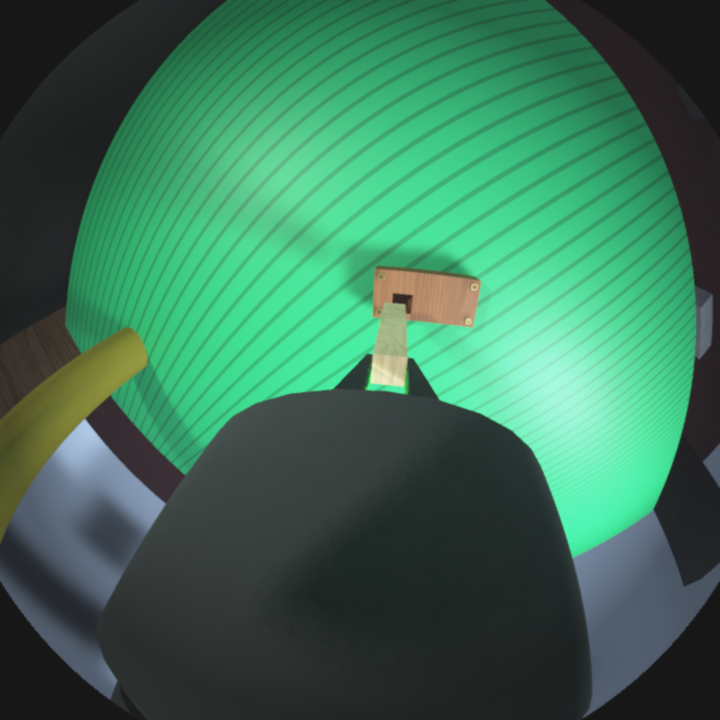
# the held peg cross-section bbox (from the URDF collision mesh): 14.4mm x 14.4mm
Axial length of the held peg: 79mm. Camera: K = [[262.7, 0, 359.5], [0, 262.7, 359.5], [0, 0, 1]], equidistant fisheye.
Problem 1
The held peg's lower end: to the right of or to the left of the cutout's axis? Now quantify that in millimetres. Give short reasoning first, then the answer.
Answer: Tip at (394, 313), cutout at (402, 303)
Gap along the axis ≈ 28.0 mm
Pushed straight in, it lands at (394, 302)
Its miss has a component of 7.1 px to the left
Scale that way ≈ 1.25 px/mm
Offset = 7.1 / 1.25 = 5.7 mm
=> Left, 5.7 mm

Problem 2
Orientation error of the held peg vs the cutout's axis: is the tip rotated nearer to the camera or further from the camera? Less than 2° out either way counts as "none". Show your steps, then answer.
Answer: If it were straight, the held peg would be seen about 18° from end-on
It's seen about 18° from end-on
Its back end leans 18 - 18 = 0°
=> none

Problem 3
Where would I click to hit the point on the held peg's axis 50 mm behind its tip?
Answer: (391, 342)

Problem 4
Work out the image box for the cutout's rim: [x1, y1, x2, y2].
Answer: [391, 293, 413, 314]

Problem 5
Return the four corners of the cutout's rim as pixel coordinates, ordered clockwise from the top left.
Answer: (392, 293), (413, 294), (411, 314), (391, 312)

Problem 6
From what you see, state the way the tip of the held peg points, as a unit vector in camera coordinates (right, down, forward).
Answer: [0.15, -0.47, 0.87]

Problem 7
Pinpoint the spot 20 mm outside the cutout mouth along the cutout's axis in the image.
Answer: (402, 311)

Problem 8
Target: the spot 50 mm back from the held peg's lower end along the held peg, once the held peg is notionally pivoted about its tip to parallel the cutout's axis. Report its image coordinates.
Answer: (391, 342)

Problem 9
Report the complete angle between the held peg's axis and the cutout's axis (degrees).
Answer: 0°
